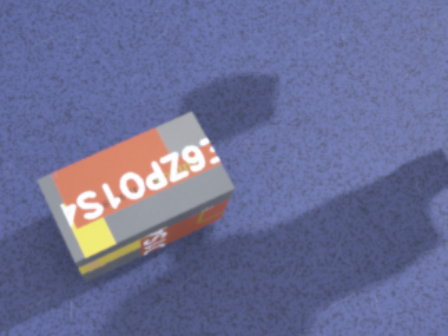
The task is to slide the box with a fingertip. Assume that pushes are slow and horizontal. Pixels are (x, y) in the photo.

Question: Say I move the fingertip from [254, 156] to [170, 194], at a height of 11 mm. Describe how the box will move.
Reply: It slides along with almost no turn.
